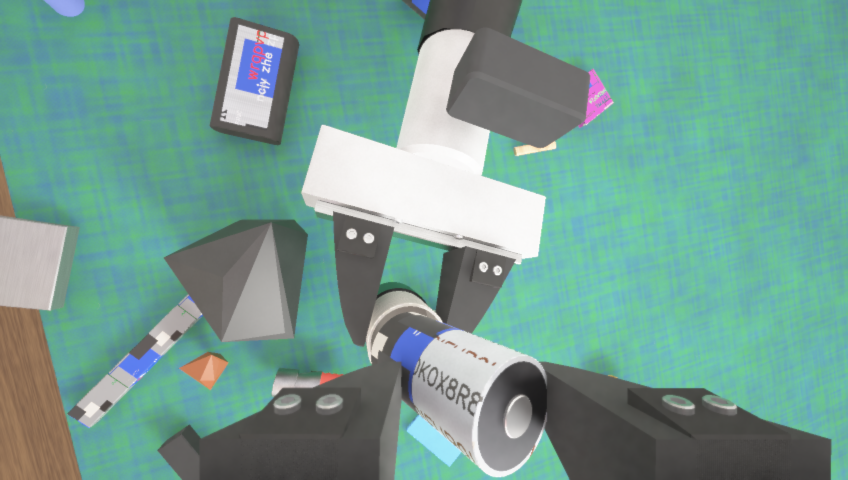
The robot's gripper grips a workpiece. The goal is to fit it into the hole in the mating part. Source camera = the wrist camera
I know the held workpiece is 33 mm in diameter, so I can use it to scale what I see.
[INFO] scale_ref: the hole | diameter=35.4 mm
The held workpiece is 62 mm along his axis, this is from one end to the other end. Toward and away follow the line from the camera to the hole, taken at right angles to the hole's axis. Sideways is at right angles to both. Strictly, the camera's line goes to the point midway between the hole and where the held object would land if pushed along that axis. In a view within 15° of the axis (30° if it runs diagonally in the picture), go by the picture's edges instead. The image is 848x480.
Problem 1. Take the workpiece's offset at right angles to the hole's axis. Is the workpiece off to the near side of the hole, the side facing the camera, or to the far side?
near
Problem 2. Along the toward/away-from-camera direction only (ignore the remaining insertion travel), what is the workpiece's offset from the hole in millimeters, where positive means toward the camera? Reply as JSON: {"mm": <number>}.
{"mm": 1.6}
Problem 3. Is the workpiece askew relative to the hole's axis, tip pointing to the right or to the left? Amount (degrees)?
Left, 19°
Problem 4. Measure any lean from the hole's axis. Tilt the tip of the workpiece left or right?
Right
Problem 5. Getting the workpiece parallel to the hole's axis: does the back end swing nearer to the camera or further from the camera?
Nearer
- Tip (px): (404, 349)
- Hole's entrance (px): (408, 343)
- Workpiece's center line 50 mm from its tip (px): (487, 397)
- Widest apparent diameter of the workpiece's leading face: 78 px
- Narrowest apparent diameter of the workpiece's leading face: 60 px
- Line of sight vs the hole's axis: 22°
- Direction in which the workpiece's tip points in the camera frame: [-0.57, -0.01, 0.82]
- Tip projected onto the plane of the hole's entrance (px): (402, 343)
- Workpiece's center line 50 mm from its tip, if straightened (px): (434, 410)
